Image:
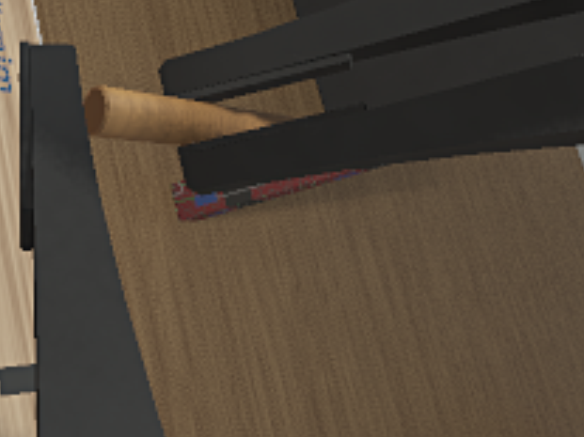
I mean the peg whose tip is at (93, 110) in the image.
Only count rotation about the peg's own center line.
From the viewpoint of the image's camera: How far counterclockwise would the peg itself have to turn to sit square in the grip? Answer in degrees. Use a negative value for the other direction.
29
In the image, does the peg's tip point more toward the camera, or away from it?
toward
